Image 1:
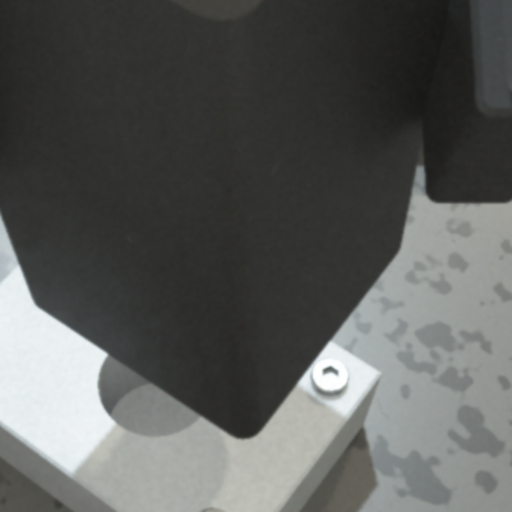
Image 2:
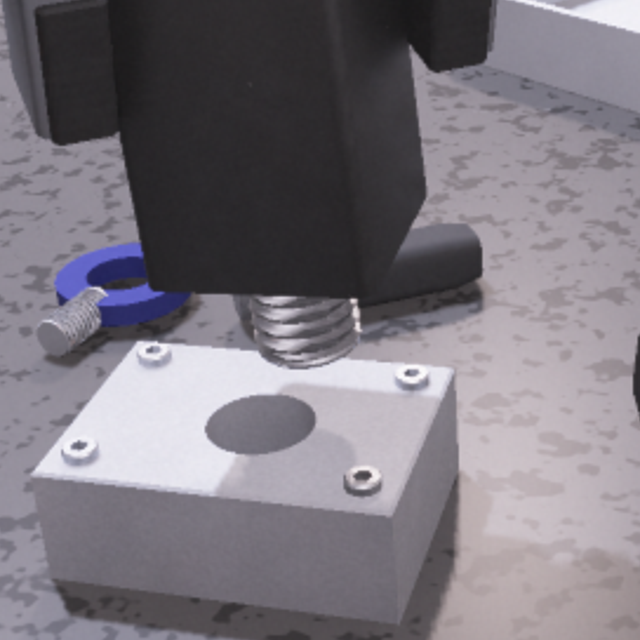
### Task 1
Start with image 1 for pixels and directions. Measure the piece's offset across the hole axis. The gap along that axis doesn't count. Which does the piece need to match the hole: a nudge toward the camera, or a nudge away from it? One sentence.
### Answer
It needs a nudge toward the camera.
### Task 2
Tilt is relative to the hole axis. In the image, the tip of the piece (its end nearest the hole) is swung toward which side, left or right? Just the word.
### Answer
right
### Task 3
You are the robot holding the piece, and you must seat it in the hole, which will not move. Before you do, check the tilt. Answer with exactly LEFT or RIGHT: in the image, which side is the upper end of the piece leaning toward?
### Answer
LEFT
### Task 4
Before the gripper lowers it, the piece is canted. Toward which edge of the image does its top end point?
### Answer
Left
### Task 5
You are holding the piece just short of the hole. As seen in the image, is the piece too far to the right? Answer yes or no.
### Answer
Yes
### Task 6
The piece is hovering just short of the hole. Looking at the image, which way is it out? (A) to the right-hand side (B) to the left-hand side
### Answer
A
